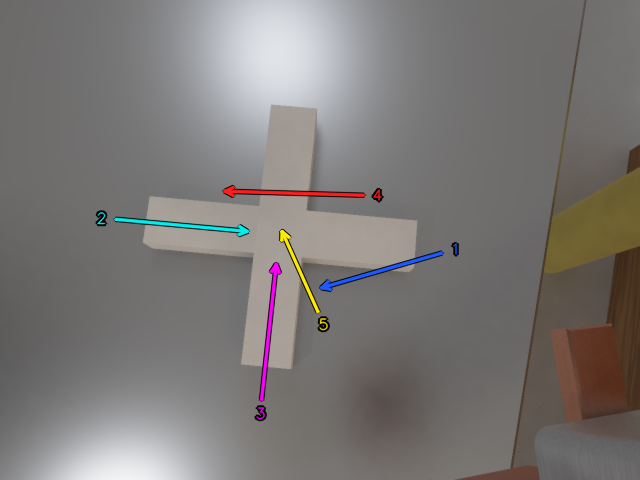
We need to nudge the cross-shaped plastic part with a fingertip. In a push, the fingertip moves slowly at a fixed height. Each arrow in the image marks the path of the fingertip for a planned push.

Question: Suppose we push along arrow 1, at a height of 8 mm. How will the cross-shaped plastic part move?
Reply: It slides, and turns clockwise by about 20° (seen from above).
